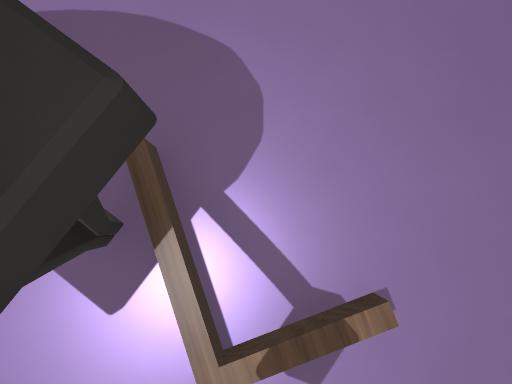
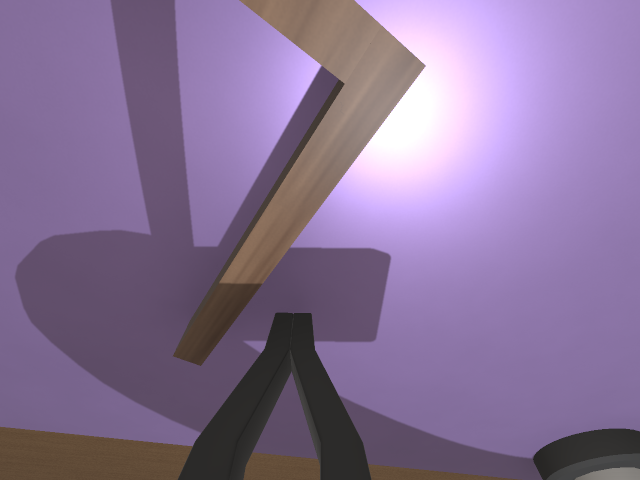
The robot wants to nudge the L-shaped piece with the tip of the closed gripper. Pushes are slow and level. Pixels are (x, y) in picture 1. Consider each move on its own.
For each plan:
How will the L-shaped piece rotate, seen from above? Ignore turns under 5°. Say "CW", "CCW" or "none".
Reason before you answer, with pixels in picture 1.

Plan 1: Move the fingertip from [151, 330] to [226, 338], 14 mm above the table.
Center of mass: [227, 291]
Looking along the push, its line passes 26 mm right of the center of mass.
Pushing on the right turns it counterclockwise.
Answer: CCW

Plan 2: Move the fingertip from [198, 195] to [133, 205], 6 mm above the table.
Center of mass: [227, 291]
Looking along the push, its line passes 63 mm right of the center of mass.
Pushing on the right turns it counterclockwise.
Answer: CCW

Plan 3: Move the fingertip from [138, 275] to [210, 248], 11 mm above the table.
Center of mass: [227, 291]
Looking along the push, its line passes 28 mm left of the center of mass.
Pushing on the left turns it clockwise.
Answer: CW

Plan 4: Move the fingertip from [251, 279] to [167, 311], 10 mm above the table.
Center of mass: [227, 291]
Looking along the push, its line passes 1 mm right of the center of mass.
That leaves almost no lever to turn it.
Answer: none

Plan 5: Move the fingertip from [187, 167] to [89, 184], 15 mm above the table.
Center of mass: [227, 291]
Looking along the push, its line passes 80 mm right of the center of mass.
Pushing on the right turns it counterclockwise.
Answer: CCW
